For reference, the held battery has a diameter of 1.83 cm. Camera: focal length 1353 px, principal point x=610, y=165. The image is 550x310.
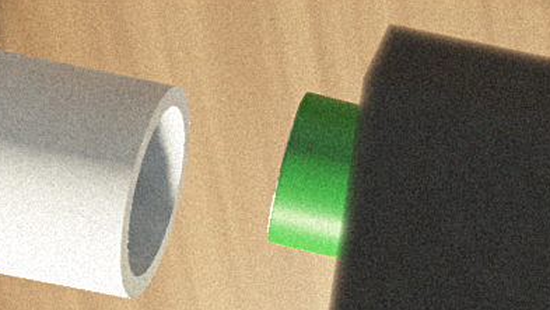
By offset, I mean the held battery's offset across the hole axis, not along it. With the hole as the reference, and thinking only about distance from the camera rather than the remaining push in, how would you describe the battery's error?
Further from the camera than the target
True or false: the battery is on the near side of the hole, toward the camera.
False
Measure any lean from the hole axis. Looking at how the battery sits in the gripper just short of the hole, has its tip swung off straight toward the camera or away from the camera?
Its tip has swung 5° toward the camera.
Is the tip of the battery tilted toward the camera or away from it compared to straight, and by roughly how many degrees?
Toward the camera, 5°
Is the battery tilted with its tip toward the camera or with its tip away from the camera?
It's tilted 5° with its tip toward the camera.
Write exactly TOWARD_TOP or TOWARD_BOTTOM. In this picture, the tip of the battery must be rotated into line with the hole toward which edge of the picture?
TOWARD_BOTTOM
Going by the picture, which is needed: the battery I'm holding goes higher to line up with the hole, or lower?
lower
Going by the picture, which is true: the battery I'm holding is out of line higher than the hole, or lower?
higher
